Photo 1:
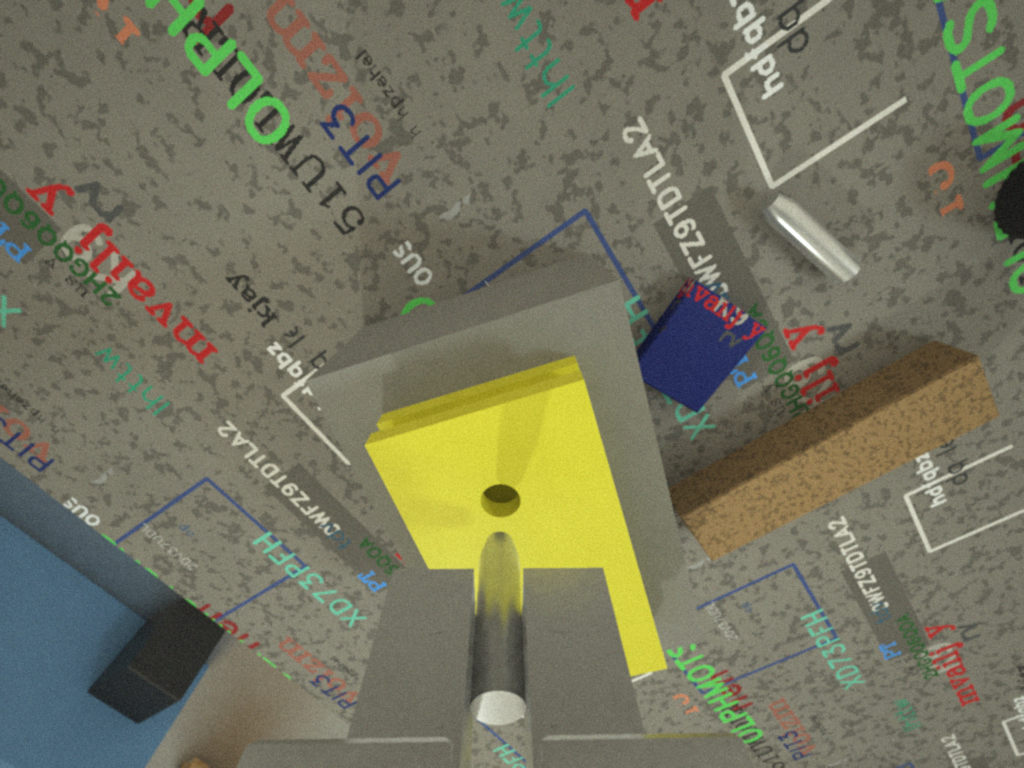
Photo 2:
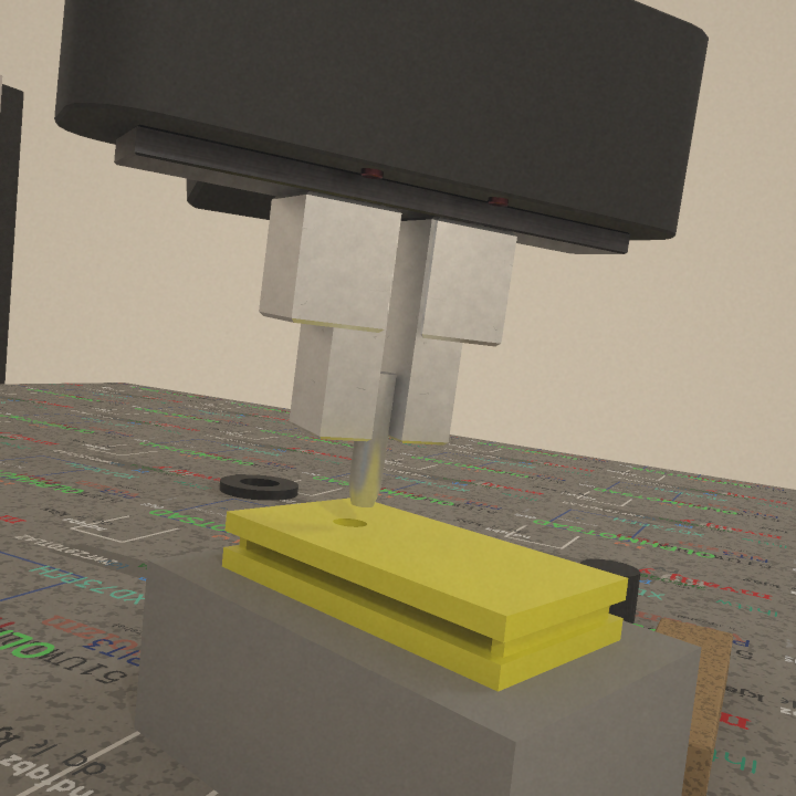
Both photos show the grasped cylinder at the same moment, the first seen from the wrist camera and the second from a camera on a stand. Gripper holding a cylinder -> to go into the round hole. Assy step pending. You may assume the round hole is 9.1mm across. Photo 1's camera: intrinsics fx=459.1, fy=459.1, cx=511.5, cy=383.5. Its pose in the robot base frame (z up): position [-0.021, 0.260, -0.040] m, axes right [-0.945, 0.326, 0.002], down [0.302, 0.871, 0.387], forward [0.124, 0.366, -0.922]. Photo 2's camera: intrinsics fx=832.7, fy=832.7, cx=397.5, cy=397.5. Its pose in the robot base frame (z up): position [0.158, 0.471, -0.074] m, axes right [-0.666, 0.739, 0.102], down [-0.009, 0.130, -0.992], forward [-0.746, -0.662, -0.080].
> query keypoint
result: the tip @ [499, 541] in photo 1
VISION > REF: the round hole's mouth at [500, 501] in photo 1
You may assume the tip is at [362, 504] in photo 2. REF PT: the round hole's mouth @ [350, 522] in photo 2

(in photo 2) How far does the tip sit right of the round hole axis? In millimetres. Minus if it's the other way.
2.7
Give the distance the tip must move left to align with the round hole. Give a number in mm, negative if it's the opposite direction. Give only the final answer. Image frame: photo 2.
2.7
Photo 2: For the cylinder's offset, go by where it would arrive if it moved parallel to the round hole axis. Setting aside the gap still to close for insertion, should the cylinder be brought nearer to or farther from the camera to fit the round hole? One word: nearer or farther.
farther
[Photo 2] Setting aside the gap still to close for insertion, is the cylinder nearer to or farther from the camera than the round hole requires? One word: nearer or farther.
nearer
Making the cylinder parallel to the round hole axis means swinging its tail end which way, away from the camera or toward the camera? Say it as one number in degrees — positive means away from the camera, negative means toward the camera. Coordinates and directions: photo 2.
1
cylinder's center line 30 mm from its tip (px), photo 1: [498, 679]
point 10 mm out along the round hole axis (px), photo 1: [499, 531]
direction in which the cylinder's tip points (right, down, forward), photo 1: [-0.02, -0.42, 0.91]
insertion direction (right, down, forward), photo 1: [0.00, -0.39, 0.92]
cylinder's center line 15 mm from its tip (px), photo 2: [369, 447]
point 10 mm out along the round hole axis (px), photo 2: [353, 485]
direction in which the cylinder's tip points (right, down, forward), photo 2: [-0.13, 0.99, 0.10]
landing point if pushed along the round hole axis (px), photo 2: [359, 528]
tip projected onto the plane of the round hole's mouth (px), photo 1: [500, 522]
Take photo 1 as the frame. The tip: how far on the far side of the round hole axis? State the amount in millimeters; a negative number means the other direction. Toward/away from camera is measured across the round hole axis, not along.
6.1
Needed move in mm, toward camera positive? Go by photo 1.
6.1 mm
